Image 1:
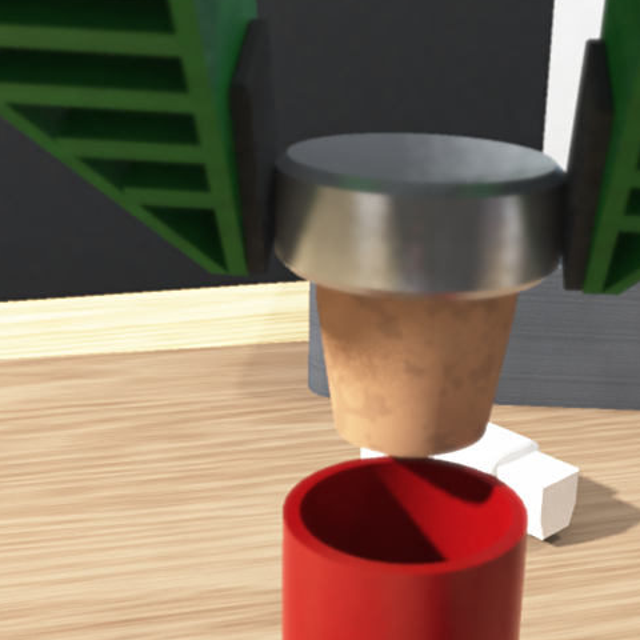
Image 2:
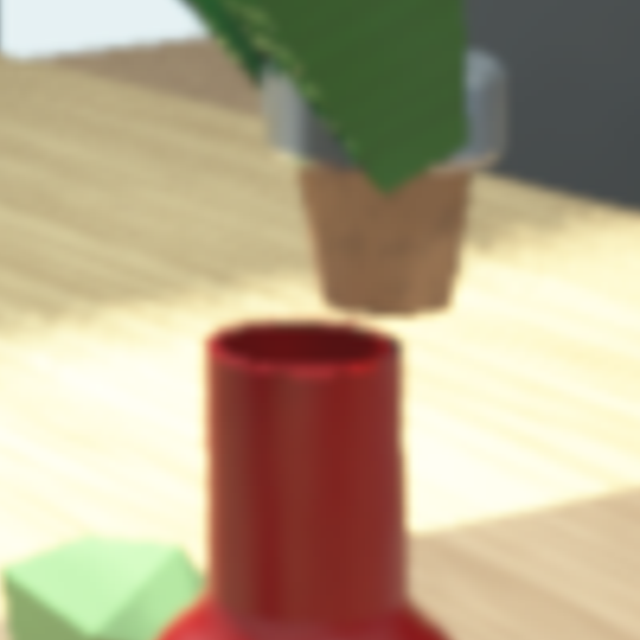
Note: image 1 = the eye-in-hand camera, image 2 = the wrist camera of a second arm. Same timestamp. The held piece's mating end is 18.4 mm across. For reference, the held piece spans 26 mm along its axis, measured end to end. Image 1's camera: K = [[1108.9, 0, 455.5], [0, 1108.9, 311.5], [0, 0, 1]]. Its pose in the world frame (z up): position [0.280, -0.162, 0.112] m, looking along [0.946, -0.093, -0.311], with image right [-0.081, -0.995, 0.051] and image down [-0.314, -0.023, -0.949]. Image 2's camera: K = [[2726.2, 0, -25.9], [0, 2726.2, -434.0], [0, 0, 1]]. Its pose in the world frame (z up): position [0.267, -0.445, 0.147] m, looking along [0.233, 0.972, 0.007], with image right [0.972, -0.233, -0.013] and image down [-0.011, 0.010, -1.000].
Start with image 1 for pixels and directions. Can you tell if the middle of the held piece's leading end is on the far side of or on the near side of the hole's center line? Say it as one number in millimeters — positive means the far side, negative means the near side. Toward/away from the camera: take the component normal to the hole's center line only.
+9.3
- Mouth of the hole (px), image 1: (406, 508)
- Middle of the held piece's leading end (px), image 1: (411, 424)
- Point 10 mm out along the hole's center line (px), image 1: (410, 404)
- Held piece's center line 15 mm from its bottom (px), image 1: (417, 273)
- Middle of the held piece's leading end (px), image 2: (386, 301)
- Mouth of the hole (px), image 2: (303, 344)
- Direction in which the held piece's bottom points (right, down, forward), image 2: [0.01, 1.00, -0.01]
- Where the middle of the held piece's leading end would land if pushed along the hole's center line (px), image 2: (387, 339)
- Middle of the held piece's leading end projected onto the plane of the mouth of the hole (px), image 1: (409, 462)
